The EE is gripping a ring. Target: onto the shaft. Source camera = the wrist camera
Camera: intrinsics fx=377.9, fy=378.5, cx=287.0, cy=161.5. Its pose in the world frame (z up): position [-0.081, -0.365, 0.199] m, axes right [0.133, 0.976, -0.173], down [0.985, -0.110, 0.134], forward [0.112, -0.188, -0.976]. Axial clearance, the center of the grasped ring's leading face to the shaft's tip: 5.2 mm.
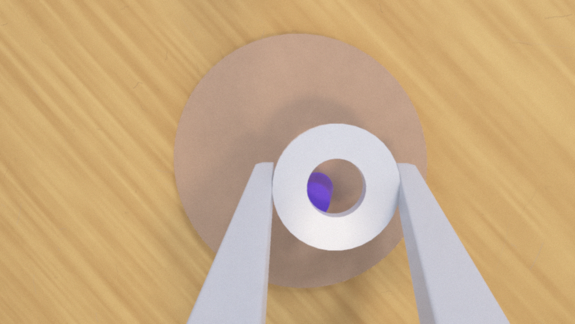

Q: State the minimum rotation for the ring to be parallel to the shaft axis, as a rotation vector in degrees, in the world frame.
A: [11, 0, 0]

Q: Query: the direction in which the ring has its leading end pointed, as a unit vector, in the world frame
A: [0.00, -0.19, -0.98]

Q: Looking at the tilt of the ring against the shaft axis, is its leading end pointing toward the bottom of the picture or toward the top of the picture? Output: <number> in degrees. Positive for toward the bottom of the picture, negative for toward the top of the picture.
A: 1

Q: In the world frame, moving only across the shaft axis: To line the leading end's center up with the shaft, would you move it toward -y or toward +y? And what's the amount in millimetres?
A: -y, 9.9 mm

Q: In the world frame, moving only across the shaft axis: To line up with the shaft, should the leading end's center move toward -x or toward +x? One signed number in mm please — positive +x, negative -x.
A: 5.9

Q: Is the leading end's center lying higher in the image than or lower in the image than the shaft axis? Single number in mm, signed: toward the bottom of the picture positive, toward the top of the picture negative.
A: -7.2

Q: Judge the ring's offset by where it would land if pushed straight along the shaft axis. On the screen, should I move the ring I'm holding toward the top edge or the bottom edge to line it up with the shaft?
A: bottom

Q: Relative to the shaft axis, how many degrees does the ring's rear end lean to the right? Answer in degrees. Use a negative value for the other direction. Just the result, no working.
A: 11
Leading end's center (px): (334, 185)
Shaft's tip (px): (311, 200)
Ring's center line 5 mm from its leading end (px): (336, 188)
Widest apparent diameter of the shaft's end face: 37 px
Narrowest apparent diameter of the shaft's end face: 36 px
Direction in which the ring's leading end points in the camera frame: [-0.02, -0.11, 0.99]
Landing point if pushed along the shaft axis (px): (335, 182)
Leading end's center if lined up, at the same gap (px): (309, 203)
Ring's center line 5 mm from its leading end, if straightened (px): (333, 188)
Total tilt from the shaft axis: 11 degrees
